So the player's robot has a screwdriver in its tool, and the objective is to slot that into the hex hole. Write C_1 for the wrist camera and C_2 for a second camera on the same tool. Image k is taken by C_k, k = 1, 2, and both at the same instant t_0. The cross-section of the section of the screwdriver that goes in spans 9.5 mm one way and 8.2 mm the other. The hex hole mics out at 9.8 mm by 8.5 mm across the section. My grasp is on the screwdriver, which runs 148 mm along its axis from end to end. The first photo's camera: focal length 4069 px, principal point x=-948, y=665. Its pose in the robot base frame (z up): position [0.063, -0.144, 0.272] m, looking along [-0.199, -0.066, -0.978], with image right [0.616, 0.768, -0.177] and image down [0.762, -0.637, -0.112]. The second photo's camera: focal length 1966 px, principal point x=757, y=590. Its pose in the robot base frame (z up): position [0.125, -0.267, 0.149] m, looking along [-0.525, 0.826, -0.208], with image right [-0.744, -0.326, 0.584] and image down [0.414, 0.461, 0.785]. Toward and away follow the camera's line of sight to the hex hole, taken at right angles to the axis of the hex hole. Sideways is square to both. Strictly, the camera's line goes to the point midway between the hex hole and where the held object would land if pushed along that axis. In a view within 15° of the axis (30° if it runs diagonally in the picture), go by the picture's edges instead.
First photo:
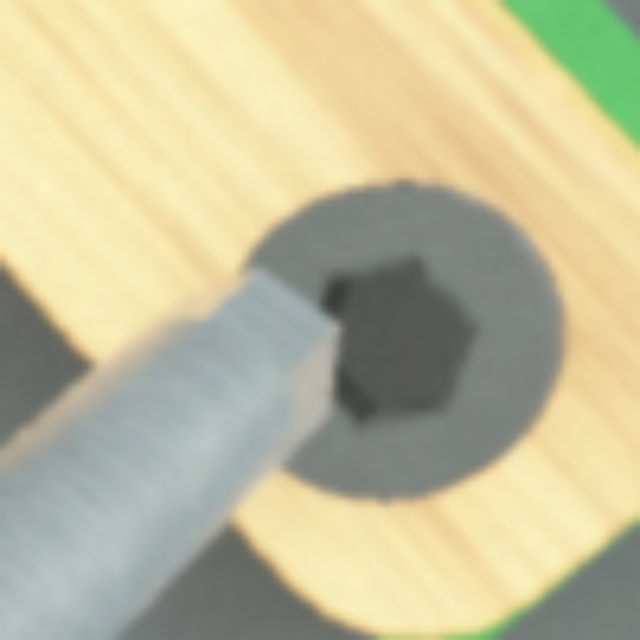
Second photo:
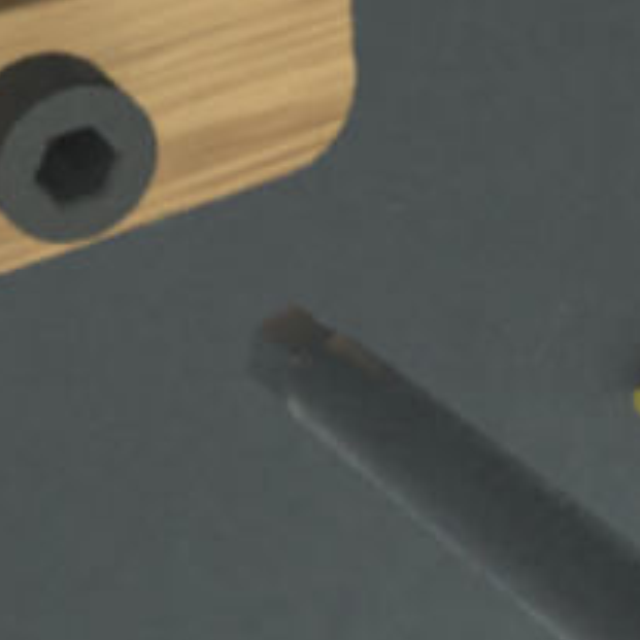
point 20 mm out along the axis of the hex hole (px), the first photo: x=331, y=360

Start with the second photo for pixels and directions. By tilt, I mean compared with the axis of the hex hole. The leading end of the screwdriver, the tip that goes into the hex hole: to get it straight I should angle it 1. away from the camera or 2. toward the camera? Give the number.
2

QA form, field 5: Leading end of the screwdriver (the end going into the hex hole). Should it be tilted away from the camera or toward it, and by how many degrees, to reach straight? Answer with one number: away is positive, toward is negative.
-15°
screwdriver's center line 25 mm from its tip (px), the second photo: x=405, y=441

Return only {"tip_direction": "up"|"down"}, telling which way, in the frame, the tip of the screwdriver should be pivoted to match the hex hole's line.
{"tip_direction": "up"}

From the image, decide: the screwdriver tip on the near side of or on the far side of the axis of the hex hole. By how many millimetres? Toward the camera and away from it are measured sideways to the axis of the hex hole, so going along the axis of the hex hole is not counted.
0.8 mm to the far side

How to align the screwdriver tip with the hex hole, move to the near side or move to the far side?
near side
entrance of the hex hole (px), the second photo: x=79, y=166
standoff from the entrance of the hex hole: 39.0 mm
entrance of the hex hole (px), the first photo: x=382, y=343
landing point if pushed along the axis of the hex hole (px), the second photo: x=92, y=162
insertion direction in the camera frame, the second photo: [-0.66, -0.58, 0.48]
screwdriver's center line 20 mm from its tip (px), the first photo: x=129, y=474
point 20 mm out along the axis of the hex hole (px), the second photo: x=174, y=258

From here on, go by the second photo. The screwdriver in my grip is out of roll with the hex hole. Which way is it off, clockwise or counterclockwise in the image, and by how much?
Counterclockwise, by 10°.

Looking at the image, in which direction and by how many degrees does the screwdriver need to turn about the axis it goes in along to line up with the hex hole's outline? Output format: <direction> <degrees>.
clockwise 10
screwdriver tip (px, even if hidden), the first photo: x=254, y=354
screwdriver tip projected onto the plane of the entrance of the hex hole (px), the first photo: x=364, y=324
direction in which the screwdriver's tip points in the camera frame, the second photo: [-0.59, -0.42, 0.69]
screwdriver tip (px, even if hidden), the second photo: x=287, y=348

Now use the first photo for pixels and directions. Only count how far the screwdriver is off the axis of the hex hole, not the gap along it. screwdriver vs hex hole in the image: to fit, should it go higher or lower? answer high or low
low
